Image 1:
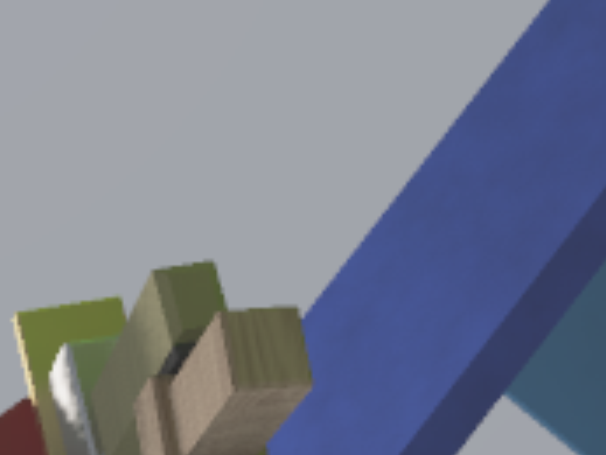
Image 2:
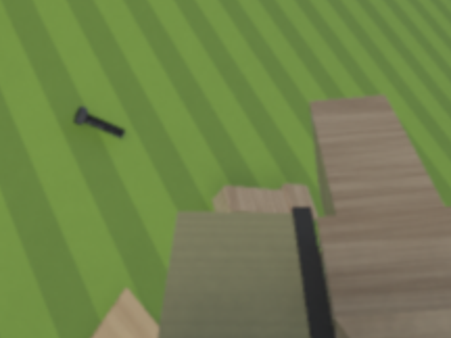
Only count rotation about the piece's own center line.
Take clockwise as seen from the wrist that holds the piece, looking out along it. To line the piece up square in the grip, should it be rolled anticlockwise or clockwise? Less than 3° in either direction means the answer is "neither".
Clockwise
